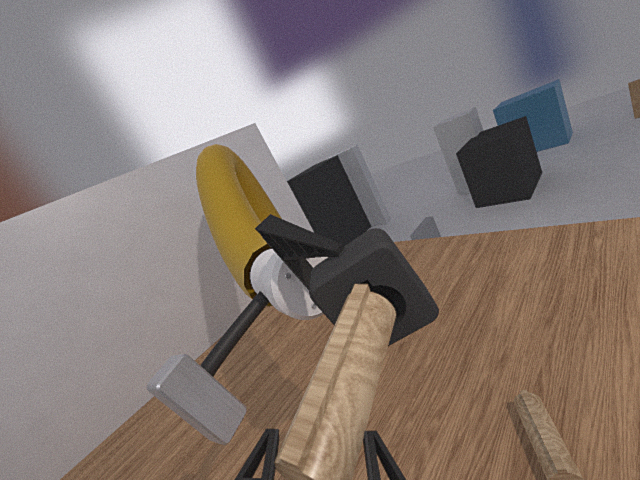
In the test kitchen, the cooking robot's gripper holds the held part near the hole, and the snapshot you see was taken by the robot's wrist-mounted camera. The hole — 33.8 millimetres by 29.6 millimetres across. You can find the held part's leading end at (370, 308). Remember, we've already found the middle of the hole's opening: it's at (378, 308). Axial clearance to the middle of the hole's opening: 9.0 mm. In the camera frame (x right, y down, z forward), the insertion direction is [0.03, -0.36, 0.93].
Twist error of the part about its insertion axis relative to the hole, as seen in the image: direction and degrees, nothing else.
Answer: clockwise 20°
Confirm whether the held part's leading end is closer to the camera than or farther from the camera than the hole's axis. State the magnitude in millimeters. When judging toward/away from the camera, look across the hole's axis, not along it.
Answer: 7.7 mm closer
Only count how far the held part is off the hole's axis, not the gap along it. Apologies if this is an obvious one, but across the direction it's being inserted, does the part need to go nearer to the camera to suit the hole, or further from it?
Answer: further
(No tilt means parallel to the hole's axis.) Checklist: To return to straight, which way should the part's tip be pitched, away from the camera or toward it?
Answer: The tip should be pitched 11° away from the camera.
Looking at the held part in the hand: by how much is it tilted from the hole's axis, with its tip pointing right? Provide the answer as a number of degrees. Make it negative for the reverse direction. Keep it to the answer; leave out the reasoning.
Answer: 26
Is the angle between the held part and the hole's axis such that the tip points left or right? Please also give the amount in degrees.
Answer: 26 degrees right
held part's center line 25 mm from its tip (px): (355, 351)
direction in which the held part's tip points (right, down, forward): [0.40, -0.58, 0.71]
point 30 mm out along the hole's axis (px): (390, 348)
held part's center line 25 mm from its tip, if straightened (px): (378, 343)
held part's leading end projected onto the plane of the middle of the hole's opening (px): (367, 298)
